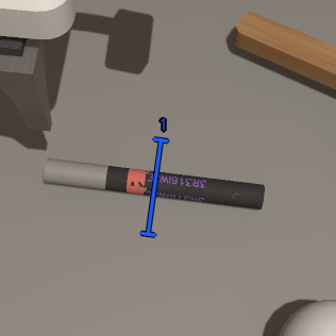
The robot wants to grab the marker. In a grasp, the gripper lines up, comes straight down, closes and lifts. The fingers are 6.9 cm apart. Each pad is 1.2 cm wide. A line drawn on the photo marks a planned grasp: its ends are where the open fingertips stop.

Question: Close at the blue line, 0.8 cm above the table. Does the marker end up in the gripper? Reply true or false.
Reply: true
